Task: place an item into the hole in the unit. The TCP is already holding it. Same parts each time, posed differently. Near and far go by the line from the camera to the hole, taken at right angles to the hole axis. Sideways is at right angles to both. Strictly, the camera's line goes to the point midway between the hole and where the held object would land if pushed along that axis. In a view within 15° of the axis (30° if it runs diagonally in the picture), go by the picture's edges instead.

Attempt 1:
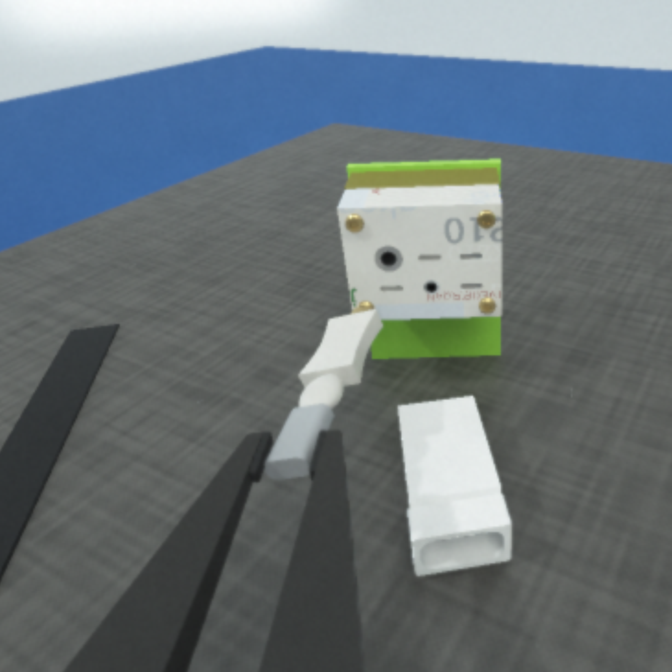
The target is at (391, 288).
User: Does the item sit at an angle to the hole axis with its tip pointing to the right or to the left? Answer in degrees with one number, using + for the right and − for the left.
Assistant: +6.4
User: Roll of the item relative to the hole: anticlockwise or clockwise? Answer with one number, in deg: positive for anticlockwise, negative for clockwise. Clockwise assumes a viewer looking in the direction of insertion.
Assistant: +15.3
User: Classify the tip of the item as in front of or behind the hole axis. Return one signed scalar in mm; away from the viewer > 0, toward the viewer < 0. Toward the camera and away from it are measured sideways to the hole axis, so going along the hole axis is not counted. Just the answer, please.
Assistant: +4.3
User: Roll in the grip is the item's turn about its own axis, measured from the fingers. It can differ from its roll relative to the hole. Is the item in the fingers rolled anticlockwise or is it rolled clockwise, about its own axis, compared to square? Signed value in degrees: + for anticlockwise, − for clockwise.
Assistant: +15.3

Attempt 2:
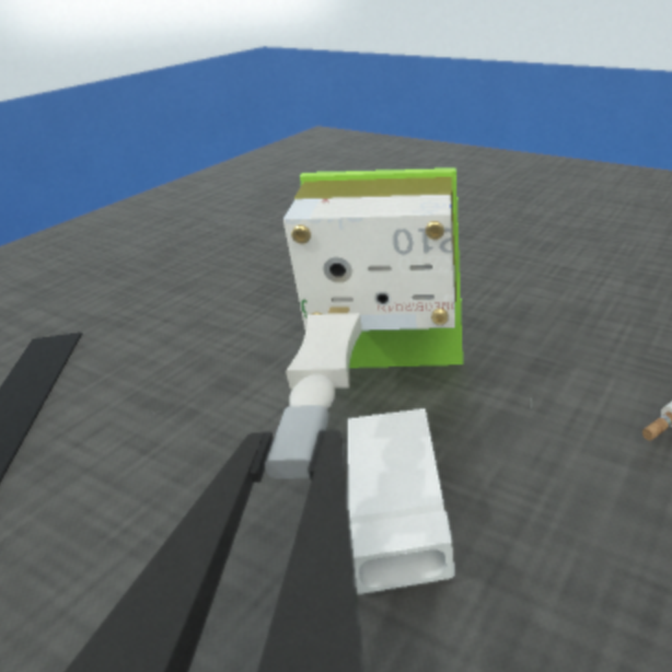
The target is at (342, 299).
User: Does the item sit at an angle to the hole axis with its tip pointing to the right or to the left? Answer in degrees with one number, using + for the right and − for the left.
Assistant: 0.0
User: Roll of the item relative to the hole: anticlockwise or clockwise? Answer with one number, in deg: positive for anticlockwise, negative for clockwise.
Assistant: 0.0
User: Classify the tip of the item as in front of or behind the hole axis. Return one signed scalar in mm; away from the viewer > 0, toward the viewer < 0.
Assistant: 0.0
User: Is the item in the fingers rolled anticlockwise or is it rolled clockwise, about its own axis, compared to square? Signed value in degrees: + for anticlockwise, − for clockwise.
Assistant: 0.0

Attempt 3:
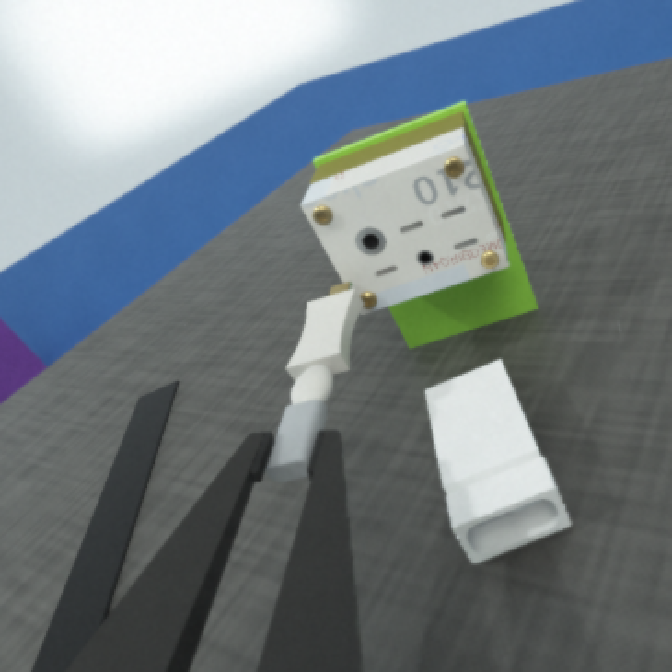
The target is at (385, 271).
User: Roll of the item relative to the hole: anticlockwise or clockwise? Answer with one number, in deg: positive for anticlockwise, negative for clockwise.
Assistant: -0.1
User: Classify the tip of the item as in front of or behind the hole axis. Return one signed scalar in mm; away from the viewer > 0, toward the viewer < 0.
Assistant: +9.5
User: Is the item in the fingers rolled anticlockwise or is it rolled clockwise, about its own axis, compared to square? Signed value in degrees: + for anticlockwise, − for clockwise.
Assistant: +18.5

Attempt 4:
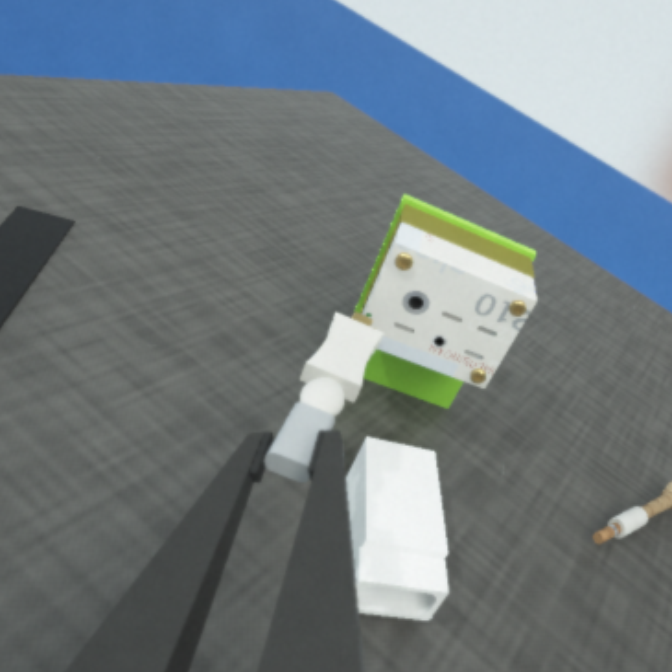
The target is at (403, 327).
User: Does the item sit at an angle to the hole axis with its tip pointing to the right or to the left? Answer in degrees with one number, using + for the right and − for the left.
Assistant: +5.3
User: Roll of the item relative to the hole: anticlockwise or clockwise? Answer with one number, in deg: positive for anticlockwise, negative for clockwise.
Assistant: +0.3
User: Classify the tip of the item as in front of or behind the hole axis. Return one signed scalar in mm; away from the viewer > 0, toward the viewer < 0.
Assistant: -7.4
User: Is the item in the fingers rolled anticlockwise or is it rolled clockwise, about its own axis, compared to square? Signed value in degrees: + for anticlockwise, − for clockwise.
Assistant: -26.1

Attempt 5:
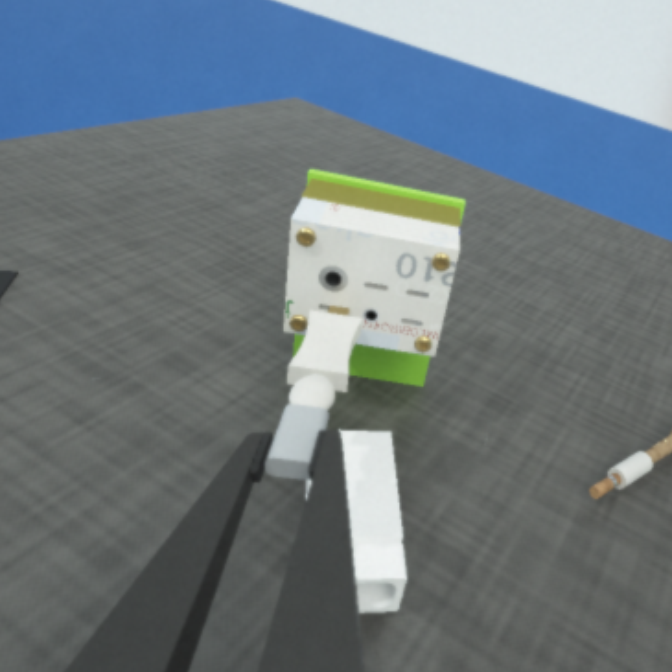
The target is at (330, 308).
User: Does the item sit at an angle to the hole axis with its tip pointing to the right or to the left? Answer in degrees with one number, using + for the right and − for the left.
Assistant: +0.4
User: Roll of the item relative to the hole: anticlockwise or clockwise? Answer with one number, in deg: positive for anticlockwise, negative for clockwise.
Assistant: +1.2
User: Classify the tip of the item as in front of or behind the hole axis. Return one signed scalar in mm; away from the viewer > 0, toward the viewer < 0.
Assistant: -1.5
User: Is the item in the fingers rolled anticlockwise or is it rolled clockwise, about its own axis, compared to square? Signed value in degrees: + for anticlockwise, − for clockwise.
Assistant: -12.6

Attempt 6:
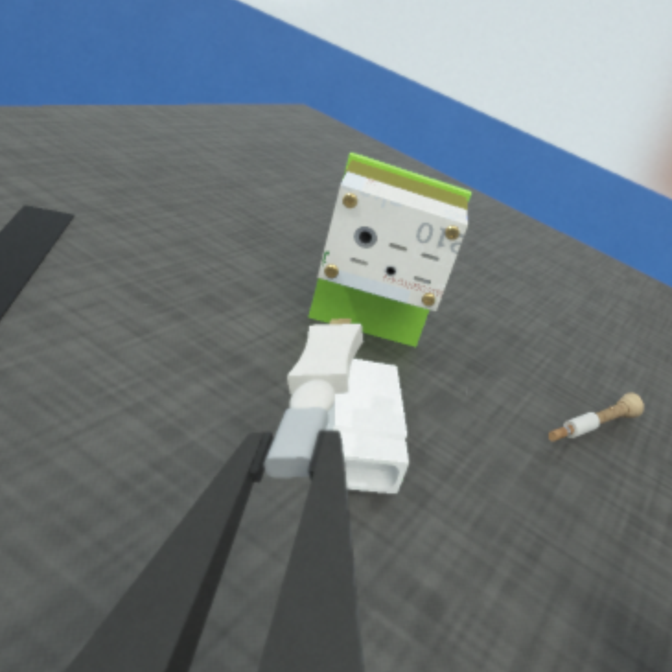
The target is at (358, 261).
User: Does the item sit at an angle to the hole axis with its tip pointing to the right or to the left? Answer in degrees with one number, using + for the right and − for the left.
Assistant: +1.4
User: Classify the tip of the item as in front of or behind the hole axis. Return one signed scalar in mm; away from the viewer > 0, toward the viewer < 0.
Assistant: -3.6
